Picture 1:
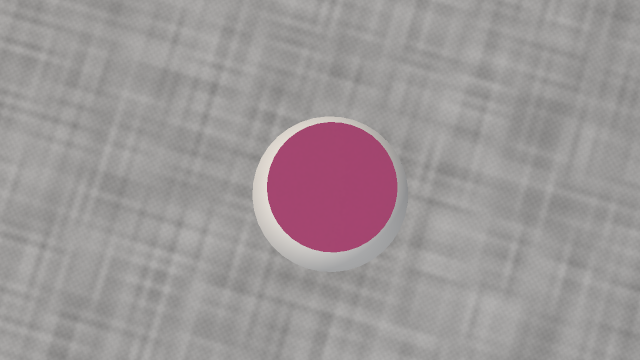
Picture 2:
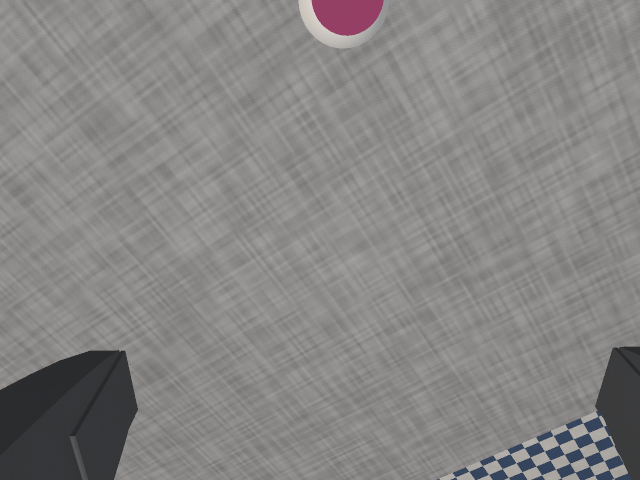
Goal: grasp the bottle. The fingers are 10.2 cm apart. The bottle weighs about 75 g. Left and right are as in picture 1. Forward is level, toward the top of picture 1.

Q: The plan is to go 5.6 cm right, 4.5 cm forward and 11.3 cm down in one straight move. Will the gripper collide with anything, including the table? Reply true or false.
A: false
